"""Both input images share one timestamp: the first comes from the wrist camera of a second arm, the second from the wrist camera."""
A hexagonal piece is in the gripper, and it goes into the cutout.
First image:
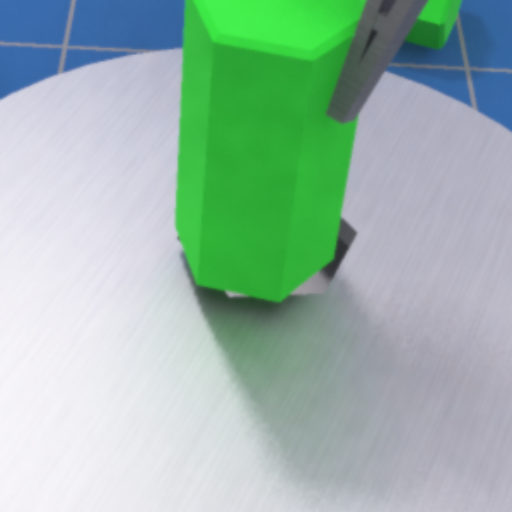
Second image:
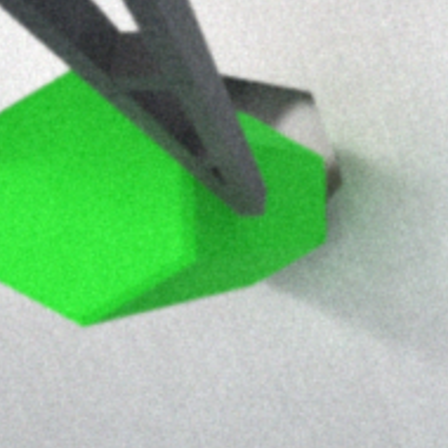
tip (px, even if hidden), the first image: (252, 246)
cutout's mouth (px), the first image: (267, 235)
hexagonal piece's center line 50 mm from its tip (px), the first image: (273, 57)
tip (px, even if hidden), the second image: (253, 200)
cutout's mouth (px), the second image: (249, 164)
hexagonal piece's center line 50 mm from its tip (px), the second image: (127, 198)
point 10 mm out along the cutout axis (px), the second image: (229, 162)
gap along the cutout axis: 3.7 mm
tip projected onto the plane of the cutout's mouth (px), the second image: (260, 201)
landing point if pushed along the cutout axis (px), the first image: (251, 258)
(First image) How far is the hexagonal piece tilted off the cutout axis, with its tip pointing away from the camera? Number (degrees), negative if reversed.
0
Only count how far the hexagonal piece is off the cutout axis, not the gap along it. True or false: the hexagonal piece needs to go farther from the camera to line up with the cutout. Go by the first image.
True
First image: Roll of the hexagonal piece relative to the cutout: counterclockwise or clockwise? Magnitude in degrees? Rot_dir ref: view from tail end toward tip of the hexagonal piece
clockwise, 18°
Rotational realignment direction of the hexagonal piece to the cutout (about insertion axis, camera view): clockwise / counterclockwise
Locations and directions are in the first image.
counterclockwise
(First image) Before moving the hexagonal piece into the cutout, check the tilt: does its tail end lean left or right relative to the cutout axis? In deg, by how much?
right, 1°
